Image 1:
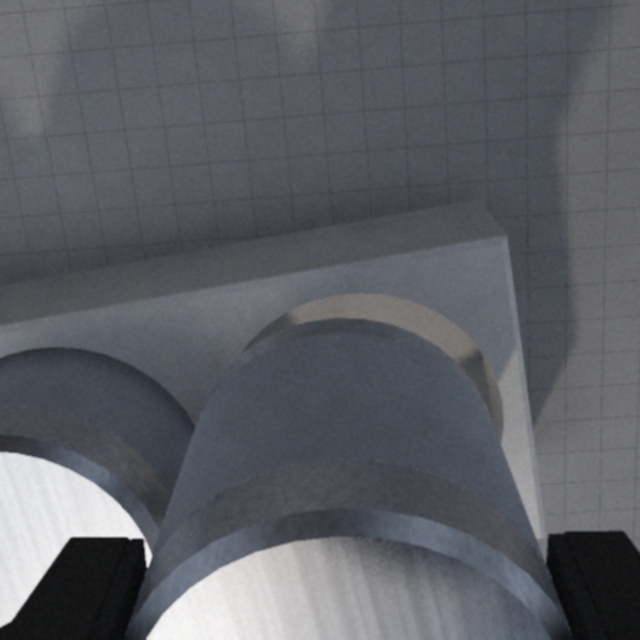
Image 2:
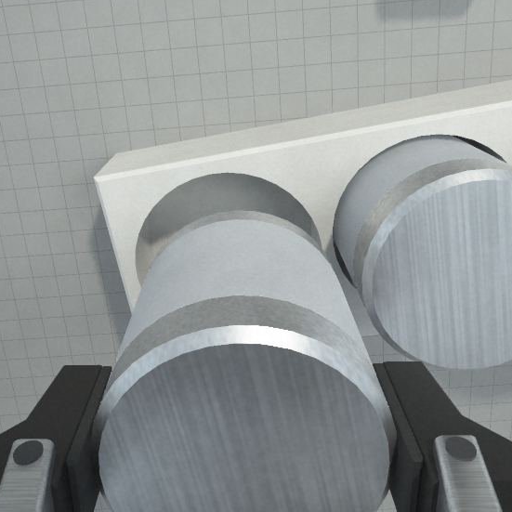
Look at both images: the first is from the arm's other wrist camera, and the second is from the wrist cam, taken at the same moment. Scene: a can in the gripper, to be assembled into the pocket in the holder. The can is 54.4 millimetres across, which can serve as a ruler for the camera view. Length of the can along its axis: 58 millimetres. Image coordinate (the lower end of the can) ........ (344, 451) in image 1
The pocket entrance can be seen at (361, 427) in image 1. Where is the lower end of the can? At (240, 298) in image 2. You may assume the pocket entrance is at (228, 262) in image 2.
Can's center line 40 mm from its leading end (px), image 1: (346, 611)
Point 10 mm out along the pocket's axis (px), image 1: (362, 453)
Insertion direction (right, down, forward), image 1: [0.01, -0.29, 0.96]
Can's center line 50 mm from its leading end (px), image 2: (243, 434)
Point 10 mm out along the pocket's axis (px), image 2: (228, 278)
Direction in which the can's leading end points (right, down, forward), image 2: [0.01, -0.29, 0.96]
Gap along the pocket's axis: 15.3 mm
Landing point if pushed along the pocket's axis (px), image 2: (240, 273)
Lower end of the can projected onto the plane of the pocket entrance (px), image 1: (343, 411)
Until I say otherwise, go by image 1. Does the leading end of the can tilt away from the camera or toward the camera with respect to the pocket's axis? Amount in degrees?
0°
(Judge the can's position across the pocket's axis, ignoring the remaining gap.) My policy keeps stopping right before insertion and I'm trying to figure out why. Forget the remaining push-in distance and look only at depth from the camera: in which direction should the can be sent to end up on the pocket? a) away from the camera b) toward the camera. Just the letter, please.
a
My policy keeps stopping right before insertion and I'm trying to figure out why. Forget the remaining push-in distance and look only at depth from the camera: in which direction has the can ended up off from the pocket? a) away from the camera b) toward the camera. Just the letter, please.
b
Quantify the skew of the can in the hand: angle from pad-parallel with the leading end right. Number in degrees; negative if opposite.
0
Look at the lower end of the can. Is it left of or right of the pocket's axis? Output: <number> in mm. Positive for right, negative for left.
-3.4
